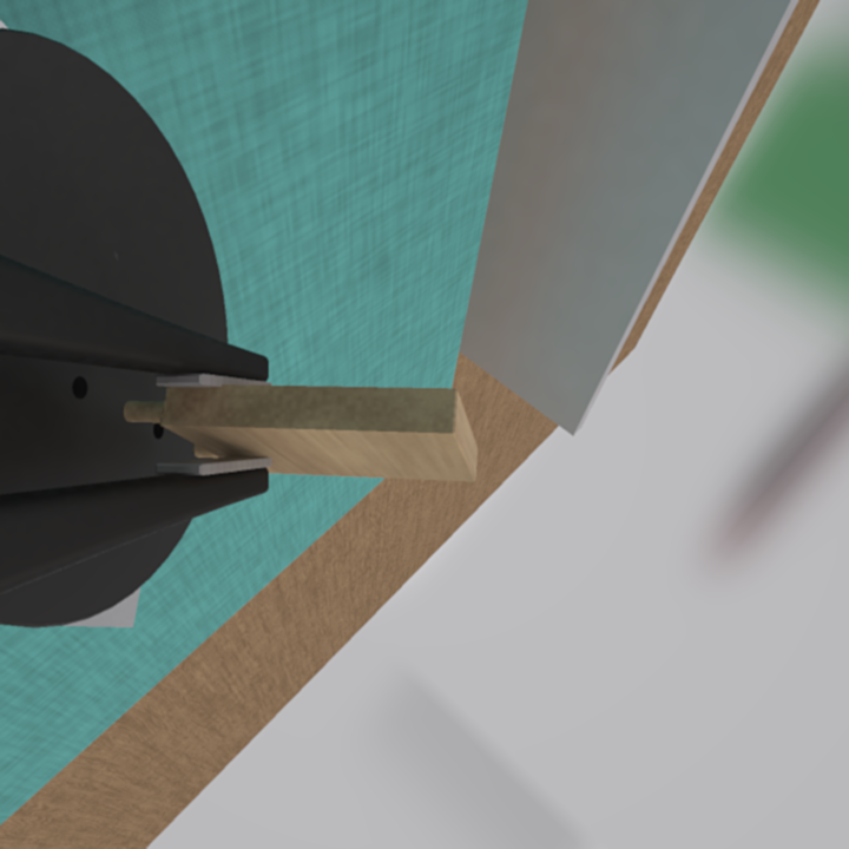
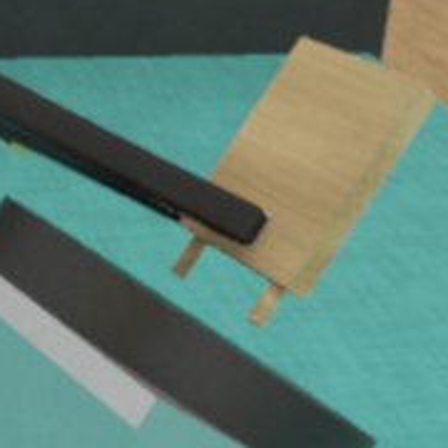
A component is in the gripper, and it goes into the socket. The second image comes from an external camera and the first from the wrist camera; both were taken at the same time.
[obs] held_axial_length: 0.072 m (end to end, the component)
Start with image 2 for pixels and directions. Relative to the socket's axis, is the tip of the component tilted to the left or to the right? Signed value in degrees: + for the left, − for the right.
-0.2

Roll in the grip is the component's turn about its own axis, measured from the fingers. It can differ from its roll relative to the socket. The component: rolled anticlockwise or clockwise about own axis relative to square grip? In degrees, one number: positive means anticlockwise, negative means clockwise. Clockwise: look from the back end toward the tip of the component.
-17.1

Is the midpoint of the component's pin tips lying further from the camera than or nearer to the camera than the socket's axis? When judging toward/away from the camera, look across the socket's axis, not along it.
nearer

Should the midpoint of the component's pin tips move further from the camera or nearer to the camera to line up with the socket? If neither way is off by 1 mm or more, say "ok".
further
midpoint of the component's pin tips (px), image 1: (164,431)
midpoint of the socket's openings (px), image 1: (122,410)
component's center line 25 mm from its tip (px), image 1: (263,434)
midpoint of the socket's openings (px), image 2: (188,316)
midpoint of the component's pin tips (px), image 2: (214,299)
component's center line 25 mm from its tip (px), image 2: (266,218)
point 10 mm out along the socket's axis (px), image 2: (209,284)
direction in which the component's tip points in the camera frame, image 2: [-0.54, 0.84, 0.03]
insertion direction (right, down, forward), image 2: [-0.55, 0.84, 0.02]
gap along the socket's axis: 7.4 mm
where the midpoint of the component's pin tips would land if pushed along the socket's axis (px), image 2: (198,322)
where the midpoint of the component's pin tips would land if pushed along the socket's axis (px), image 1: (136,430)

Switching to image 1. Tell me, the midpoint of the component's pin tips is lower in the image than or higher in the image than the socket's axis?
lower

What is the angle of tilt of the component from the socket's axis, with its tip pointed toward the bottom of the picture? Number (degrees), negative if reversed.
-0.3
